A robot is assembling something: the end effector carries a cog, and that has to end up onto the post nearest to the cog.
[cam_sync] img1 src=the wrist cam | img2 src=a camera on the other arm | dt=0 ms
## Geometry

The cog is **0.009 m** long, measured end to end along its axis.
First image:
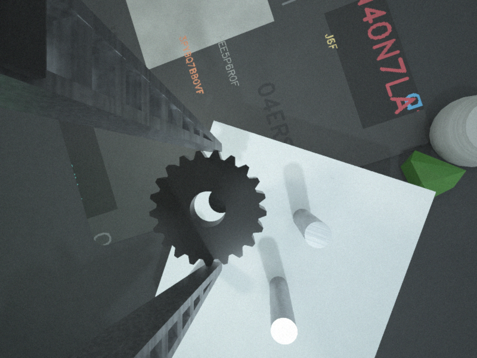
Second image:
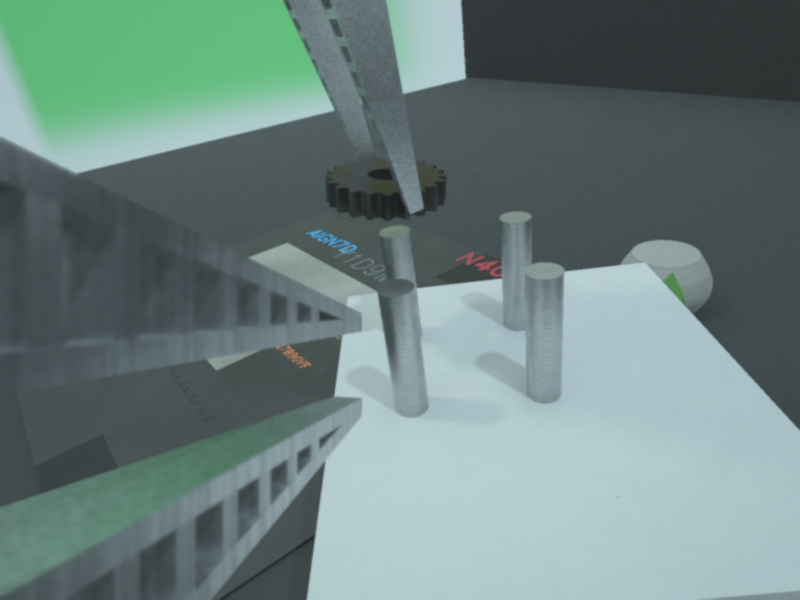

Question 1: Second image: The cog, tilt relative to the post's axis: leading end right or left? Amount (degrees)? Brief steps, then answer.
Leading end at (386, 198)
10 mm back along its center line: (385, 172)
If it were straight, that would be at (382, 172)
The difference has a component of 3.2 px right
At about 2.7 px/mm, that's 3.2 / 2.7 = 1.2 mm
Its back end leans asin(1.2 / 10) = 7° that way, so its leading end points left
Answer: 7° left
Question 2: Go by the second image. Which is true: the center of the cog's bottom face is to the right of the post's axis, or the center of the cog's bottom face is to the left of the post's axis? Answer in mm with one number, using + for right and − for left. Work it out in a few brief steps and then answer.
Leading end at (386, 198), post at (394, 231)
Gap along the axis ≈ 14.4 mm
Pushed straight on, it lands at (391, 233)
Its miss has a component of 3.7 px left
Scale that way ≈ 2.55 px/mm
Offset = 3.7 / 2.55 = 1.5 mm
Answer: -1.5
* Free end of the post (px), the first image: (221, 200)
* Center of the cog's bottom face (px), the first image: (210, 205)
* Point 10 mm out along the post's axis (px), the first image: (216, 202)
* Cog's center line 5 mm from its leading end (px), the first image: (209, 207)
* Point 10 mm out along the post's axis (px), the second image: (391, 207)
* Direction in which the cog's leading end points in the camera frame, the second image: [0.00, 0.86, 0.51]
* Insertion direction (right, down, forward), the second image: [0.12, 0.87, 0.48]
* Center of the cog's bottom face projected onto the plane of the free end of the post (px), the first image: (217, 202)
